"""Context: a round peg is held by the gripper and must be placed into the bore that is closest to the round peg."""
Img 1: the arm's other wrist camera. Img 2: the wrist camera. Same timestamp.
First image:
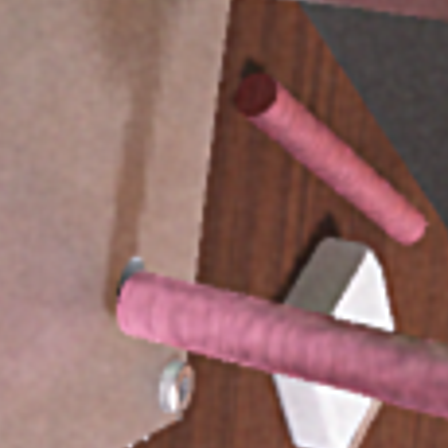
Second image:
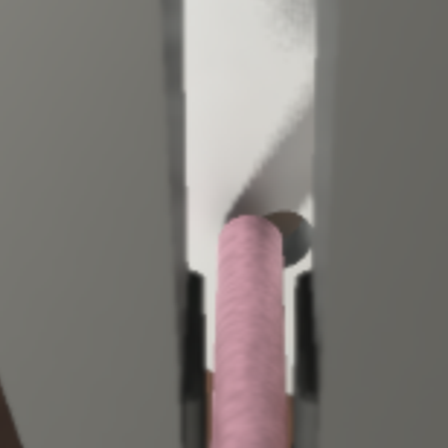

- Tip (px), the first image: (137, 302)
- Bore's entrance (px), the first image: (131, 291)
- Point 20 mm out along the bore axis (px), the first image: (293, 321)
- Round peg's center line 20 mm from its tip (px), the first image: (287, 340)
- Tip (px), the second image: (249, 244)
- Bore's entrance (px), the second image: (279, 241)
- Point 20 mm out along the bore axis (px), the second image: (318, 348)
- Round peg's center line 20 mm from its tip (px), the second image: (249, 340)
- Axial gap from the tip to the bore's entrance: 2.9 mm
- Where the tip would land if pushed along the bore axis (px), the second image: (244, 230)
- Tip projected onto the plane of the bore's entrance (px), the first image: (114, 298)
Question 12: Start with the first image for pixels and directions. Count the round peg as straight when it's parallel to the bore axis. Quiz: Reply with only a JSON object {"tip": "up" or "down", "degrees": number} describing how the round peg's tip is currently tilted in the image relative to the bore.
{"tip": "up", "degrees": 3}
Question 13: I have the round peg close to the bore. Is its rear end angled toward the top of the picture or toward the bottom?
Bottom
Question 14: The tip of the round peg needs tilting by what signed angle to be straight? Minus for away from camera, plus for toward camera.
+12°
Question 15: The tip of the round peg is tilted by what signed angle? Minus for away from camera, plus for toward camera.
-12°
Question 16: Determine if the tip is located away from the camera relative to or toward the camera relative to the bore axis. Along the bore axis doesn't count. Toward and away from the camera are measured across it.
Toward
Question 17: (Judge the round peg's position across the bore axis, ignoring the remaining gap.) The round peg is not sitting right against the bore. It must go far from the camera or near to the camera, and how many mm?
Far from the camera, by 4.4 mm.
